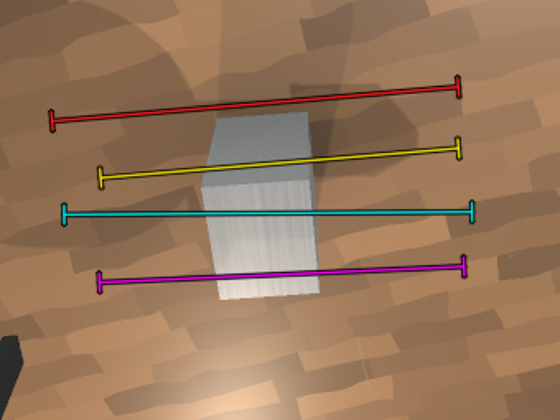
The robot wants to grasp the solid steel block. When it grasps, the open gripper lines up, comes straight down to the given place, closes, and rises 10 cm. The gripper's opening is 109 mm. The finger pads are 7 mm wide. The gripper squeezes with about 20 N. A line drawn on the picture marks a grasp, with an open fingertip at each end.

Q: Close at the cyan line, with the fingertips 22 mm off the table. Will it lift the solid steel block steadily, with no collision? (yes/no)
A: yes
